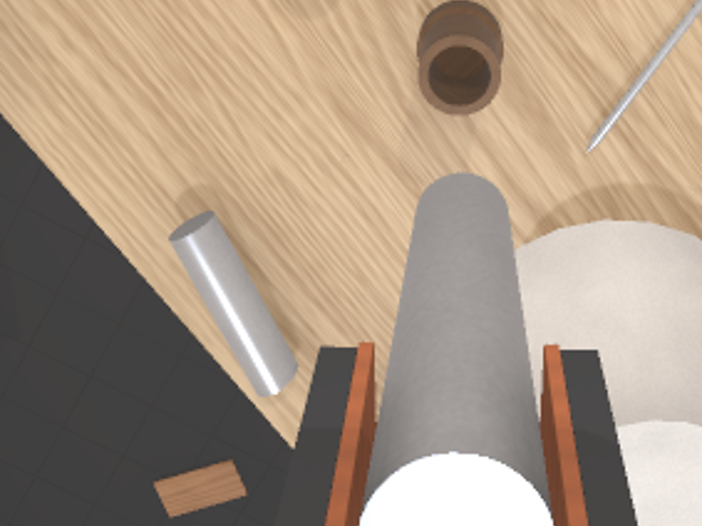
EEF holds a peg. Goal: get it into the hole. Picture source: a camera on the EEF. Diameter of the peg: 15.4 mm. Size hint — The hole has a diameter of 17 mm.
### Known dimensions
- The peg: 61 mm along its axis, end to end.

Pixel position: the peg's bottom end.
(462, 218)

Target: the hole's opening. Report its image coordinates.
(459, 76)

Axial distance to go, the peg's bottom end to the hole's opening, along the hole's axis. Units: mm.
76 mm

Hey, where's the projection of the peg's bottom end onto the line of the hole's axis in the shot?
(454, 223)

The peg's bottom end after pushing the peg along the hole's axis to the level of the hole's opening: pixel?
(463, 72)

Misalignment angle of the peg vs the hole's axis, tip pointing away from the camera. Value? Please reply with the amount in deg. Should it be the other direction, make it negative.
6

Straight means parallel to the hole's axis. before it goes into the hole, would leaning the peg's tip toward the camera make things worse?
no

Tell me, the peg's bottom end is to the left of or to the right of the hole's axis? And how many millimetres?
right, 1 mm
